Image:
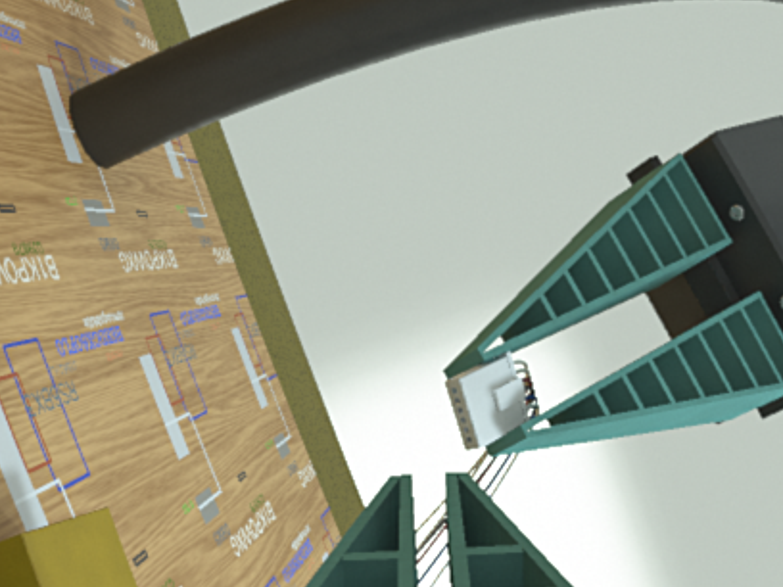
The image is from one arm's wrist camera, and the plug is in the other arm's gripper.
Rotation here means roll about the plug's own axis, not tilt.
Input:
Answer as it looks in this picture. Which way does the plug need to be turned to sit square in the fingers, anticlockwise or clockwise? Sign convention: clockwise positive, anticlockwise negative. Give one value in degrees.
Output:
-16
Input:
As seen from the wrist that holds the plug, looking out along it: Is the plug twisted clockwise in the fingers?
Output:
no
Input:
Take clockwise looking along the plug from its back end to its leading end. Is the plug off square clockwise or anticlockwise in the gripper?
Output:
anticlockwise
